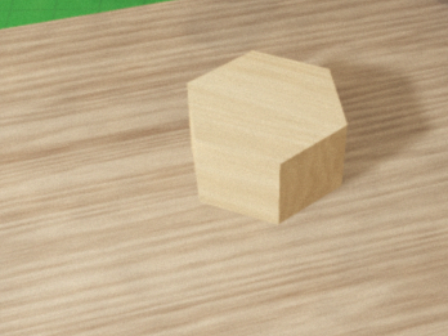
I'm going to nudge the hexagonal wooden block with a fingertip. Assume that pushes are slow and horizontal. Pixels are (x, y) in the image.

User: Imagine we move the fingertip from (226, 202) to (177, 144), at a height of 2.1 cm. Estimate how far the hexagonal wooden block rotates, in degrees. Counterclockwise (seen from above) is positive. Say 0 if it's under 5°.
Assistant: -27
